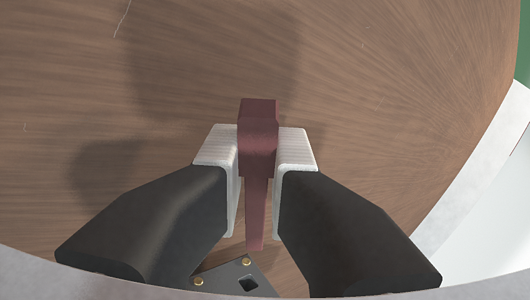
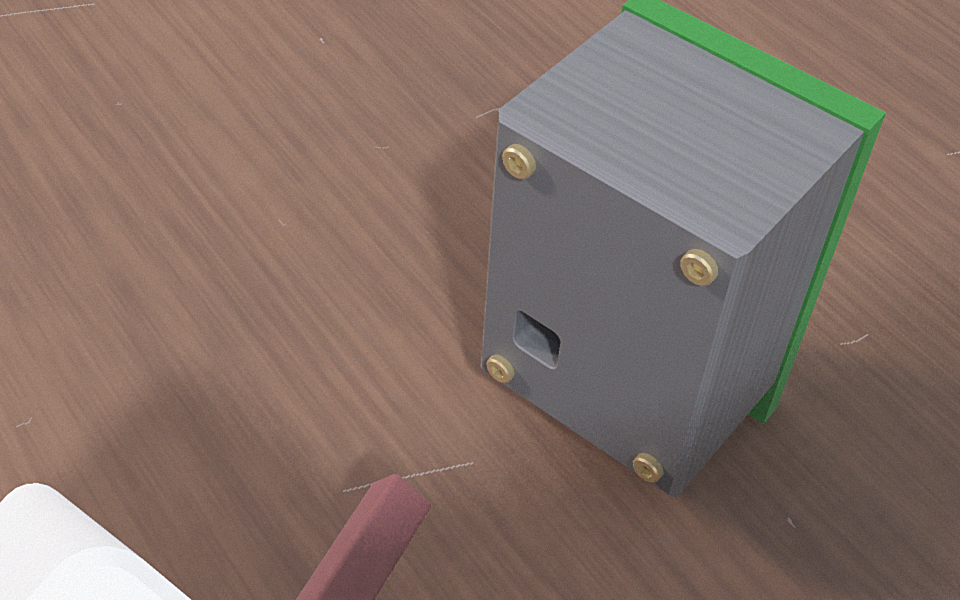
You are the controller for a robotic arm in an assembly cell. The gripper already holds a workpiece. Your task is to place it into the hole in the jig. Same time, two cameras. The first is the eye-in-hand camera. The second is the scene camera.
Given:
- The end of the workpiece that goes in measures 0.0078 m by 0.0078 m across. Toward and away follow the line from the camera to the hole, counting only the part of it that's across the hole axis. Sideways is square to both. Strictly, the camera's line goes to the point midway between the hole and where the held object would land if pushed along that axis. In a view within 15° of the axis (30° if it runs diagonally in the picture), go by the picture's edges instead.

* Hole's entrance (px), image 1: [248, 282]
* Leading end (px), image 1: [254, 243]
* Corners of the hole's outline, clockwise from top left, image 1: [237, 279], [250, 273], [259, 285], [245, 292]
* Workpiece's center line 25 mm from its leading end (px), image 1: [255, 213]
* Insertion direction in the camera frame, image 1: [-0.22, 0.80, 0.56]
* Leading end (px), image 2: [401, 495]
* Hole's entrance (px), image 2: [536, 340]
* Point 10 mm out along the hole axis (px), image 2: [497, 377]
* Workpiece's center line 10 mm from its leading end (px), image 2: [368, 546]
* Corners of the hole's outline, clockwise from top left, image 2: [516, 308], [560, 336], [555, 371], [512, 343]
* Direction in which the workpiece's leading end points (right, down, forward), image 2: [0.43, -0.65, 0.62]
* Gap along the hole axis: 34 mm
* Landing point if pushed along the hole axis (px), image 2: [540, 360]
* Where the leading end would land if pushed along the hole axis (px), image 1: [242, 277]

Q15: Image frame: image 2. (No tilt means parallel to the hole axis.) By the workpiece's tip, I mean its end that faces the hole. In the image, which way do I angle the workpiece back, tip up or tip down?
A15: Tip down

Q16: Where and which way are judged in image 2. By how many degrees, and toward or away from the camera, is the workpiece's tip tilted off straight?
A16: 6 degrees, away from the camera.

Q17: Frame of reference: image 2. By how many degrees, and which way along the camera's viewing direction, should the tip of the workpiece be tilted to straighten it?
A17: 6° toward the camera

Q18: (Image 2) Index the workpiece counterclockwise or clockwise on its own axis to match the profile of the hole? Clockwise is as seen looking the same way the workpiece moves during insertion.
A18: Counterclockwise

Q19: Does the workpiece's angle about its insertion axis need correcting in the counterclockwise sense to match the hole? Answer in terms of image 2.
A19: Yes.

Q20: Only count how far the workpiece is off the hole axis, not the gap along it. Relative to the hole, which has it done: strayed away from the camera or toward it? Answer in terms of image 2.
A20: away

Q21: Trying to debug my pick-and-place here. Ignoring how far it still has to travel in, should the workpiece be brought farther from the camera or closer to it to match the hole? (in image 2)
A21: Closer

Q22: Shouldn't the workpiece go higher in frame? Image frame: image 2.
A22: Yes

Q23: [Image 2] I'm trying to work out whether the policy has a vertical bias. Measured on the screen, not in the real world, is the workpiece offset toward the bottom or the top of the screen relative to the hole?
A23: Bottom
